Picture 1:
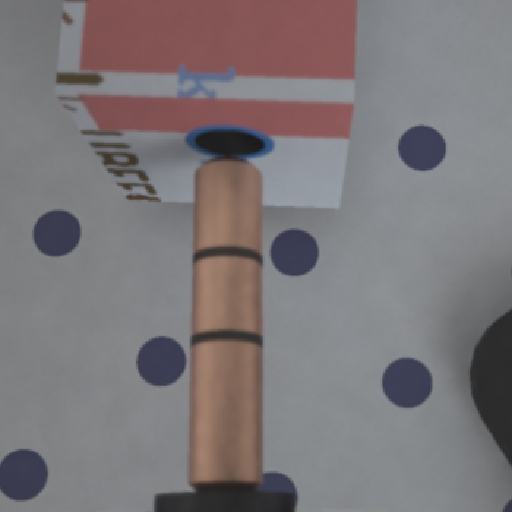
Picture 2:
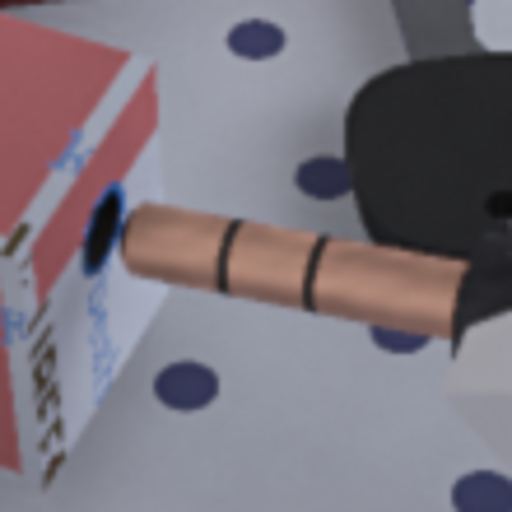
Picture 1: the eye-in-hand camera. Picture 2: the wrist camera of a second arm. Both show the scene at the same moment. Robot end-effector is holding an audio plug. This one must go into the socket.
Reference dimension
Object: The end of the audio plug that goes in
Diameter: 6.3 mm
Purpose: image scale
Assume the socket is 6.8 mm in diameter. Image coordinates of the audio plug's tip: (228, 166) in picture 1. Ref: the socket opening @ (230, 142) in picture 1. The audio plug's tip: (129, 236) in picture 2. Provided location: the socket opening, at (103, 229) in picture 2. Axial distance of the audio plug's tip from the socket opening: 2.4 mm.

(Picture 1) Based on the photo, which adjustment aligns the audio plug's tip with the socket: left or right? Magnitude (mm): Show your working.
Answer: Tip at (228, 166), socket at (230, 142)
Gap along the axis ≈ 2.4 mm
Pushed straight in, it lands at (229, 142)
Its miss has a component of 0.1 px left
Scale that way ≈ 10.68 px/mm
Offset = 0.1 / 10.68 = 0.0 mm
Final answer: 0.0 mm

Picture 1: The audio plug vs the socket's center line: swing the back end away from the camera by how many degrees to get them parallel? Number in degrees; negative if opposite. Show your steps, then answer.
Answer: Tip at (228, 166)
20 mm back along its center line: (226, 377)
If it were straight, that would be at (215, 380)
The difference has a component of 2.1 px towards the camera
At about 1.05 px/mm, that's 2.1 / 1.05 = 2.0 mm
Its back end leans asin(2.0 / 20) = 6° that way, so its tip points away from the camera
Final answer: 6

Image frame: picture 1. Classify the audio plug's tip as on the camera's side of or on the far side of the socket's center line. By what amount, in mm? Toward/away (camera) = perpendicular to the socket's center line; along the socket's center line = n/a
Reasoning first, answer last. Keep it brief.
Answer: Picture 1: tip at (228, 166), socket at (230, 142)
Picture 2: tip at (129, 236), socket at (103, 229)
Let g be the gap along the axis, d the offset away from picture 1's camera, and s the offset to the right in picture 1
s ≈ 0.0 mm
In picture 1 it looks 2.2 mm out along the axis: 0.93 g + 0.37 d = 2.2
In picture 2 it looks -0.1 mm across the axis (down is positive): 0.73 d - 0.69 s = -0.1
Solving: g = 2.4 mm, d = -0.1 mm
Final answer: camera's side, 0.1 mm
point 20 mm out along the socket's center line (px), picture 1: (217, 353)
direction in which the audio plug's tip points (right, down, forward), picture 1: [-0.01, -0.96, 0.27]
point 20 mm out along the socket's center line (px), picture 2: (324, 300)
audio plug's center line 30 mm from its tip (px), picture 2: (474, 305)
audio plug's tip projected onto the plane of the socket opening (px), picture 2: (103, 228)
